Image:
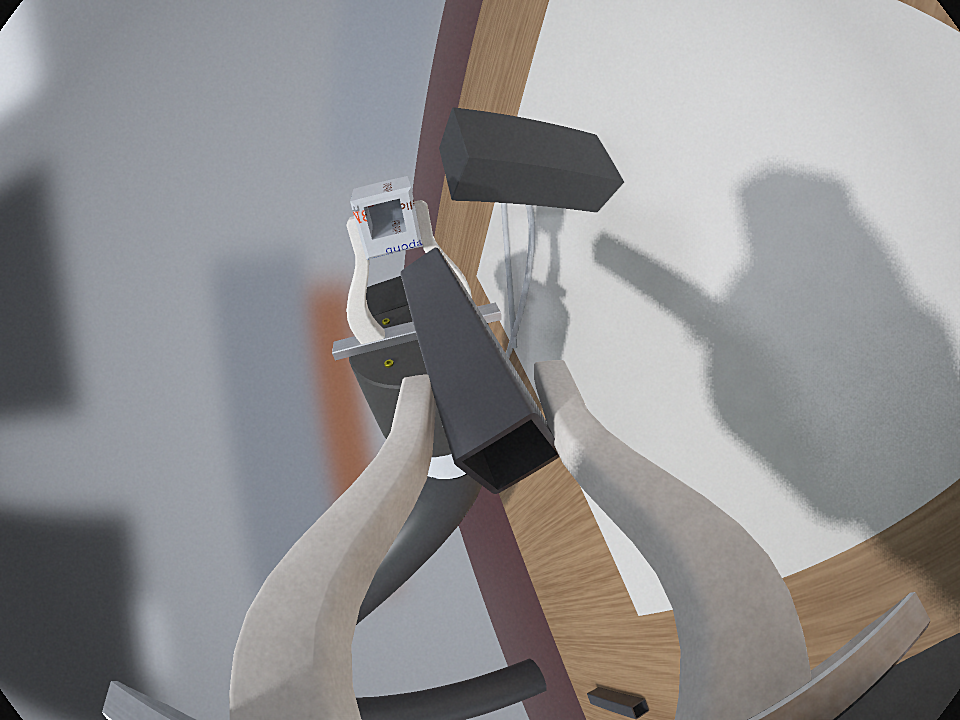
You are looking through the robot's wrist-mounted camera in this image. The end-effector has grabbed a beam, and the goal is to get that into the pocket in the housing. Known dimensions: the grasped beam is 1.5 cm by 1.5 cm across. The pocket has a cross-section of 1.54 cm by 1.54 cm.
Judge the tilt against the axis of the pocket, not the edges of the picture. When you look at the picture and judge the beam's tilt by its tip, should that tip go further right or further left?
The tip should go further right.
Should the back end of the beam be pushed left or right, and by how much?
Left, 3°
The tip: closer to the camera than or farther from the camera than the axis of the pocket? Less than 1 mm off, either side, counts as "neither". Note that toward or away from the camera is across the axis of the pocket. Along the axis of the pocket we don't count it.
farther
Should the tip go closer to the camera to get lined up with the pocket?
yes
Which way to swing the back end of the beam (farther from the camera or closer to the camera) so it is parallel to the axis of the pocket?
farther
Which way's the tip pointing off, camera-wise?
Away from the camera.
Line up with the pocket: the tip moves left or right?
left
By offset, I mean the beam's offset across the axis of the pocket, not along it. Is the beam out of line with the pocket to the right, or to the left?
right
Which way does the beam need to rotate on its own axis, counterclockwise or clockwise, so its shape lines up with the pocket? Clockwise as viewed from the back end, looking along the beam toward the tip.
clockwise
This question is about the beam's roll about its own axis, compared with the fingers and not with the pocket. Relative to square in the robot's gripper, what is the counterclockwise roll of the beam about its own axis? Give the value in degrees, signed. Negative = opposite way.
24
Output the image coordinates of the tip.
(430, 275)
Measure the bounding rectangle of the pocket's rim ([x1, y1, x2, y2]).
[363, 198, 406, 239]
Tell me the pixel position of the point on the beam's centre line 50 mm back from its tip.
(469, 361)
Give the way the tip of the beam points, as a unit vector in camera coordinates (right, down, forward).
[-0.28, -0.57, 0.77]
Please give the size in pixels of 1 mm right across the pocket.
2.4
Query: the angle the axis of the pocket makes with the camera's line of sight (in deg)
19°
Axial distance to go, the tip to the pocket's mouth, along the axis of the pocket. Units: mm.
41.6 mm
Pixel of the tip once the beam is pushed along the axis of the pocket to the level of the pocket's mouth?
(417, 231)
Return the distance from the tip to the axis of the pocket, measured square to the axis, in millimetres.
15.1 mm
